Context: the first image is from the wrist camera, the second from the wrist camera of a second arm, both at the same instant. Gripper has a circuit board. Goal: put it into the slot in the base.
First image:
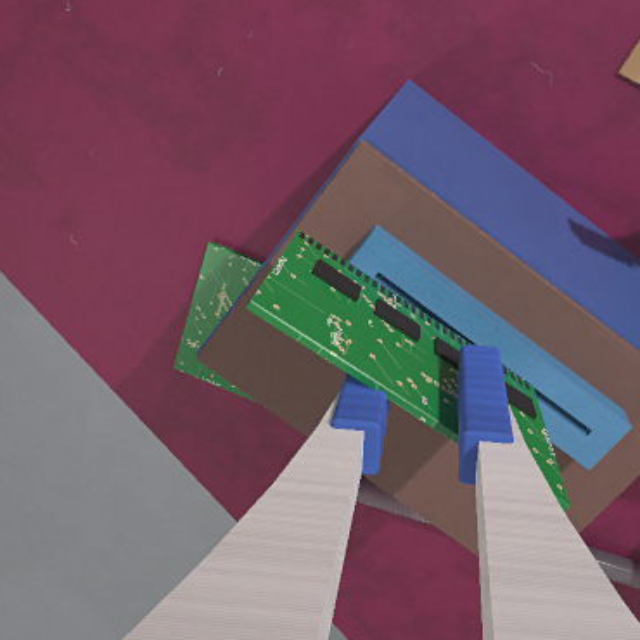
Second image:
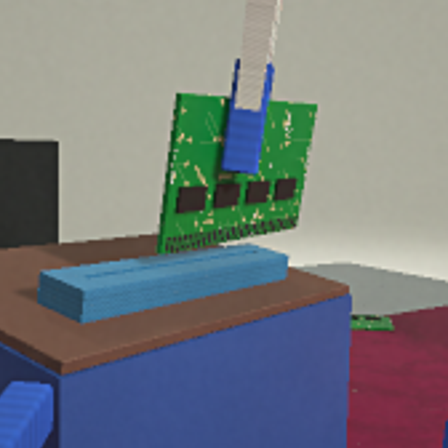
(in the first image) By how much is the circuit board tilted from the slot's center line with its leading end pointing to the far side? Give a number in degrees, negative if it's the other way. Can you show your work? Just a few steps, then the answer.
Leading end at x=417, y=311
30 mm back along its center line: x=414, y=386
If it were straight, that would be at x=407, y=387
The difference has a component of 1.1 px to the near side
At about 5.35 px/mm, that's 1.1 / 5.35 = 0.2 mm
Its back end leans asin(0.2 / 30) = 0° that way
Answer: 0
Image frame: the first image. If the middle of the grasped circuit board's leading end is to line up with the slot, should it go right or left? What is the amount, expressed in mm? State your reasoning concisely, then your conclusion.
Leading end at x=417, y=311, slot at x=485, y=356
Gap along the axis ≈ 4.4 mm
Pushed straight in, it lands at x=418, y=303
Its miss has a component of 67.0 px left
Scale that way ≈ 4.49 px/mm
Offset = 67.0 / 4.49 = 14.9 mm
Answer: right, 14.9 mm
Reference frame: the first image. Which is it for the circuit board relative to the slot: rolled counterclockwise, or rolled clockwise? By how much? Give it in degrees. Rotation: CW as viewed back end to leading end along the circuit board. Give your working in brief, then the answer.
Across its leading end, its midline runs from x=301, y=234 to x=526, y=384
Matched to the slot, that would run from x=304, y=230 to x=523, y=388
So it's rolled about 2° counterclockwise
Answer: counterclockwise, 2°
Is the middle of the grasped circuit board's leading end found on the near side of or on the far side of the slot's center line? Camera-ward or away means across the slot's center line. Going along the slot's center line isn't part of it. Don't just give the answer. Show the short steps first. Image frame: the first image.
The first image: leading end at x=417, y=311, slot at x=485, y=356
The second image: leading end at x=235, y=239, slot at x=182, y=262
Let g be the gap along the axis, d the offset away from the first image's camera, and s the offset to the right in the first image
s ≈ -14.9 mm
In the first image it looks -10.3 mm out along the axis: 0.48 g + 0.87 d + 0.09 s = -10.3
In the second image it looks 7.9 mm out along the axis: 0.97 g + 0.01 d - 0.25 s = 7.9
Solving: g = 4.4 mm, d = -12.7 mm
Answer: near side
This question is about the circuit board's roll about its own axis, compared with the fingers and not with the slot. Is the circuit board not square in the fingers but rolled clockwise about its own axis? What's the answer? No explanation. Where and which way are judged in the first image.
yes
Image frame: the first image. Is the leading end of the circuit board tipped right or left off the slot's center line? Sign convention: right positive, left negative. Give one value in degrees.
-2
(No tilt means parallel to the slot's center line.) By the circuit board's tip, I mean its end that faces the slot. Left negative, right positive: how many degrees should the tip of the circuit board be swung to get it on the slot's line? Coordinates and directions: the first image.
2°
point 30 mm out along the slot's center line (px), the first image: x=493, y=438
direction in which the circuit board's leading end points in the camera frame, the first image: [0.01, -0.22, 0.97]
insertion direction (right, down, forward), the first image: [0.05, -0.23, 0.97]
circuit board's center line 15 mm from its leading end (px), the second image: x=243, y=184
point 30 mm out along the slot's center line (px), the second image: x=198, y=141
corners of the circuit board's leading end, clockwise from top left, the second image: x=158, y=252, x=290, y=227, x=294, y=228, x=163, y=254
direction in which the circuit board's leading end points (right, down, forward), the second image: [-0.15, 0.96, 0.23]
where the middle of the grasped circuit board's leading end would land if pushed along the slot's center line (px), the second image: x=232, y=255
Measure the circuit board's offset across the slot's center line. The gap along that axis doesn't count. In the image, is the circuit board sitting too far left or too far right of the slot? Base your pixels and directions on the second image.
Right
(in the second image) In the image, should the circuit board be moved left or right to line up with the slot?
Left
